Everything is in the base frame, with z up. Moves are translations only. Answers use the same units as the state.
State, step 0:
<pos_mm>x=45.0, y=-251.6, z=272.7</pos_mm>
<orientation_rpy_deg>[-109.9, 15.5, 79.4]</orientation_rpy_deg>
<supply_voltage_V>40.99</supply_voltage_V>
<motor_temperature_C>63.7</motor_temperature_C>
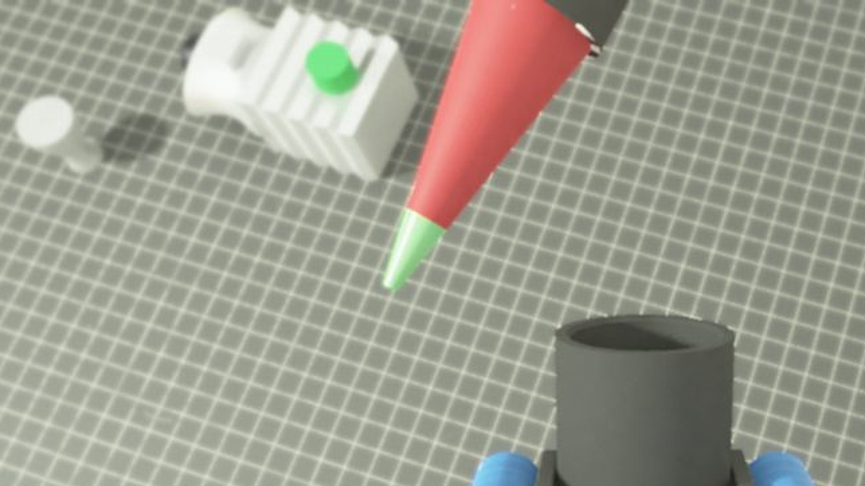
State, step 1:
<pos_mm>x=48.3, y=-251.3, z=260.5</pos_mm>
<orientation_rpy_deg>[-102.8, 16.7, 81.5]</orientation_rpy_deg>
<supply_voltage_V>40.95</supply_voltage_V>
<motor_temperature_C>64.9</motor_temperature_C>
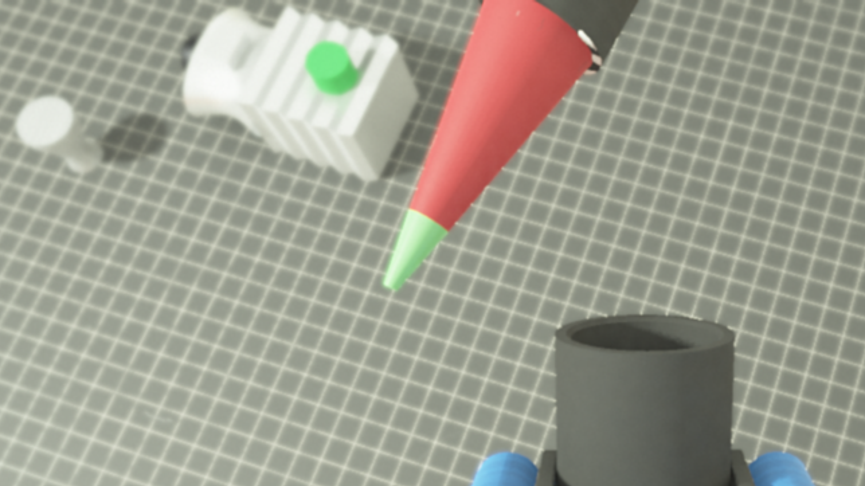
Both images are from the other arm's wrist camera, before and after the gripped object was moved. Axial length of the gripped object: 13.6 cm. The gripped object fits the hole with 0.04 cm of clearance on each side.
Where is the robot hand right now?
x=48.3, y=-251.3, z=260.5
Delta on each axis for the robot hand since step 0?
x=3.3, y=0.3, z=-12.2
